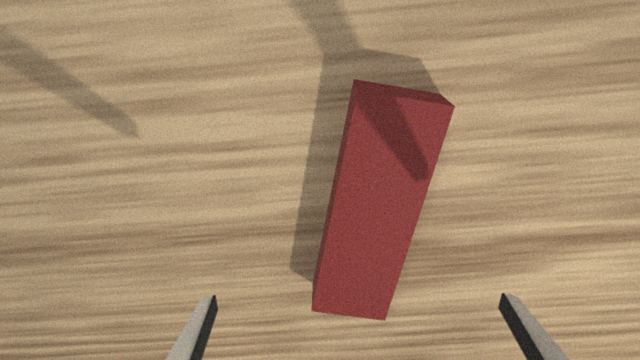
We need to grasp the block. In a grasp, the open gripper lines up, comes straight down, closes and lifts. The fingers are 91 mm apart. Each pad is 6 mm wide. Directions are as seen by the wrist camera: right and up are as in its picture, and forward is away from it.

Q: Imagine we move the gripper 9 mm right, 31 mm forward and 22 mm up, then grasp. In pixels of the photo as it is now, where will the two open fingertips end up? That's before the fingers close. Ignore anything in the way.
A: (260, 224) and (485, 222)

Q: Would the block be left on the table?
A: Yes

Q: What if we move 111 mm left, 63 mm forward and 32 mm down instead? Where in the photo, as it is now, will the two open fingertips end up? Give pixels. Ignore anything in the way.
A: (24, 326) and (209, 325)

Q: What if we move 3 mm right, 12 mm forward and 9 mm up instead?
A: (234, 265) and (491, 263)
